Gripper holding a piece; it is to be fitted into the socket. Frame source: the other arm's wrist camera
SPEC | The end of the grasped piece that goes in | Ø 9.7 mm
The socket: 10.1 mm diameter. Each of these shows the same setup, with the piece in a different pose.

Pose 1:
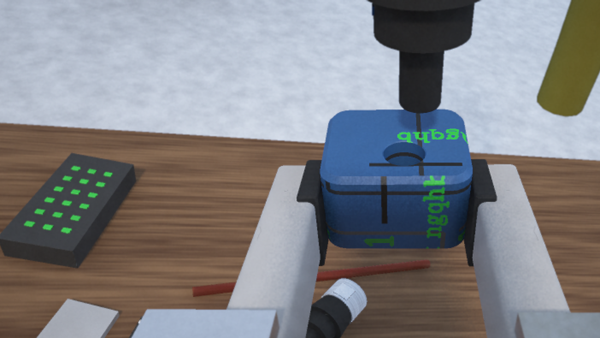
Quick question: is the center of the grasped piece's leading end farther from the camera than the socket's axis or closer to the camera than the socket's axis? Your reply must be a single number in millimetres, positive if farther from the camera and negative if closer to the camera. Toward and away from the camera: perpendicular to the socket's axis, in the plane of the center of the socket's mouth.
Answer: +3.8
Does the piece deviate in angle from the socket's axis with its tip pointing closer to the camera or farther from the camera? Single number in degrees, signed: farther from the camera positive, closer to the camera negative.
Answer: 0
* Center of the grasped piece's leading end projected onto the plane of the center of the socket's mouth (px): (418, 144)

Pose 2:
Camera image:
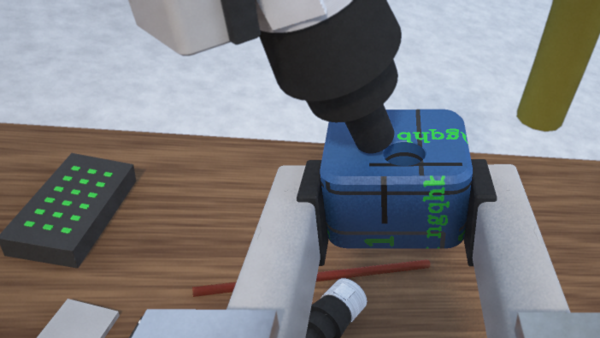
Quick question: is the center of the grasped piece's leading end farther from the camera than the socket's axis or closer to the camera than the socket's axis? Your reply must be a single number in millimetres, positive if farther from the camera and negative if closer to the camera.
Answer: +1.5
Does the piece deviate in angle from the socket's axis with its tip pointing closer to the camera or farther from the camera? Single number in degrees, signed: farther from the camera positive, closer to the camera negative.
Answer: +13
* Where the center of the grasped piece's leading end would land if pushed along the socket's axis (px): (375, 149)

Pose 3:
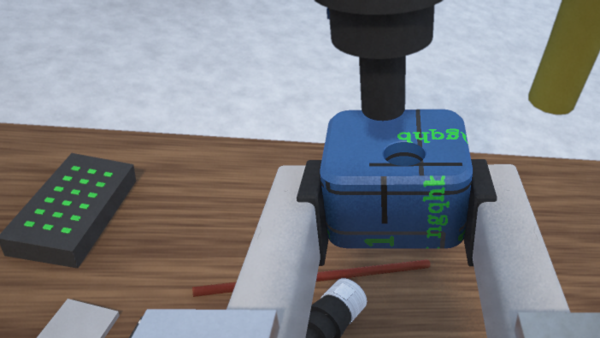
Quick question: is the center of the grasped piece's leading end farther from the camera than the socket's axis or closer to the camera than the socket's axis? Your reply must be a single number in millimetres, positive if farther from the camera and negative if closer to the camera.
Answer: -2.2
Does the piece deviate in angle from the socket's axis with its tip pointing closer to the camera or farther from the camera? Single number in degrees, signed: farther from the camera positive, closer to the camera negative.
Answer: 0
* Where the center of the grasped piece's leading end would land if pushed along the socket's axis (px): (384, 158)

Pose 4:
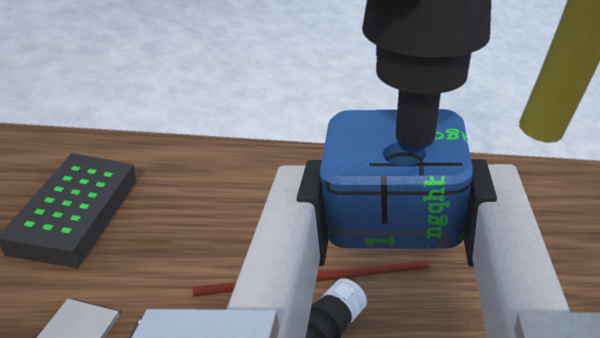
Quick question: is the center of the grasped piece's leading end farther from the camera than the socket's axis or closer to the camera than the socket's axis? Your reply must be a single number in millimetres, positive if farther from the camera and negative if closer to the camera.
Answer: +4.4
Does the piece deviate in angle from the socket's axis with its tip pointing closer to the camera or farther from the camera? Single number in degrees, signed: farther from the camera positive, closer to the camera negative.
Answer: -1
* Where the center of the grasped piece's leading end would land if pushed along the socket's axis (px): (414, 142)

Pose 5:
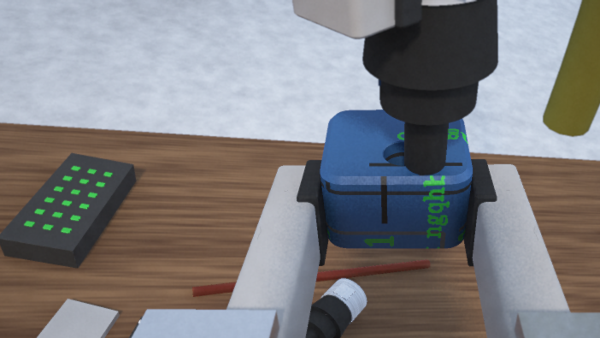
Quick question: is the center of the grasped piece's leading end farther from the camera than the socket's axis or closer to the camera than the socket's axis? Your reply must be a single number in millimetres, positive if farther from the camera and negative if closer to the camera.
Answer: -4.3
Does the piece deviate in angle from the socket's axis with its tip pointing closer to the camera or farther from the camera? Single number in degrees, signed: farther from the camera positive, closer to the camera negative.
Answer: 0
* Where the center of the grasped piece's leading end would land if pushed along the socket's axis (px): (424, 163)

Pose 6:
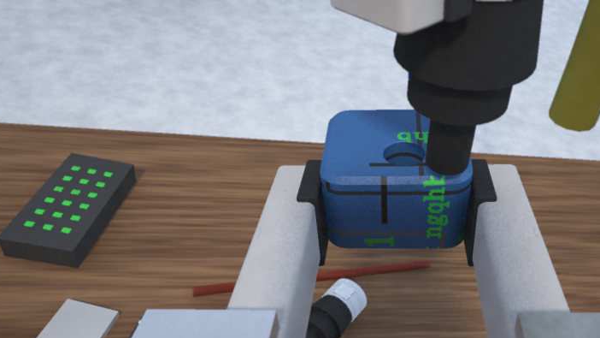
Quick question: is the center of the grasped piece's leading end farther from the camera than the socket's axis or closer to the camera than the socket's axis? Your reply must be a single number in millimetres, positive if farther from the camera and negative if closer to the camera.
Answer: -7.8
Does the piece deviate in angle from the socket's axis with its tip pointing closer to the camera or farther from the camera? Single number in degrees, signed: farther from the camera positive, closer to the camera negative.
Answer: +2
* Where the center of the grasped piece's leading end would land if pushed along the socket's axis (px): (445, 173)

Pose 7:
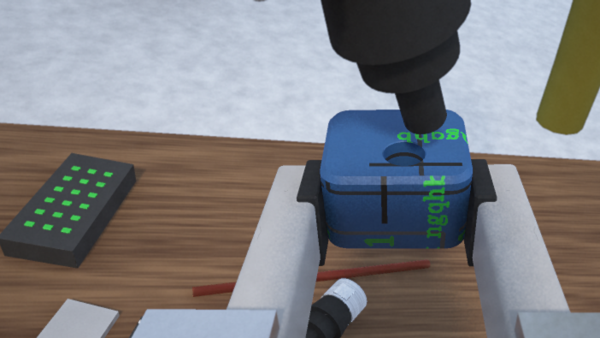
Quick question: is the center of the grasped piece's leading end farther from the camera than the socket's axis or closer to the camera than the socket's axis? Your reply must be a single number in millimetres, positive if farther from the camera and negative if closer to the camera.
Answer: -1.9
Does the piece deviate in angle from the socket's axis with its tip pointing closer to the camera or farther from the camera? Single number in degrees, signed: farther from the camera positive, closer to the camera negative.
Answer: +11
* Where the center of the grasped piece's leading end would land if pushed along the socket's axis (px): (424, 157)

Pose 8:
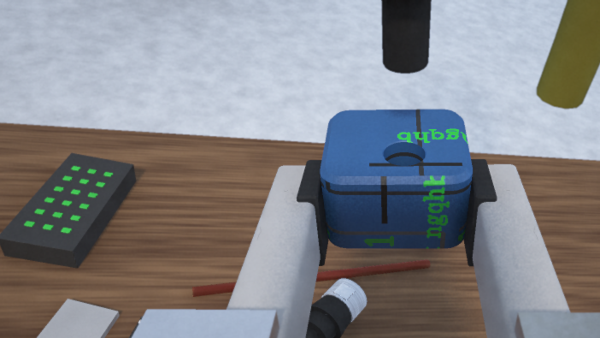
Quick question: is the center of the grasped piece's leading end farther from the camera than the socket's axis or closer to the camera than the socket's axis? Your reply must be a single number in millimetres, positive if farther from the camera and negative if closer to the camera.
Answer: 0.0
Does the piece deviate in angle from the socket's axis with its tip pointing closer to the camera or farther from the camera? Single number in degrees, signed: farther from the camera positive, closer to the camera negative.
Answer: 0
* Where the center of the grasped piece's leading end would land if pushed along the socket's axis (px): (404, 152)
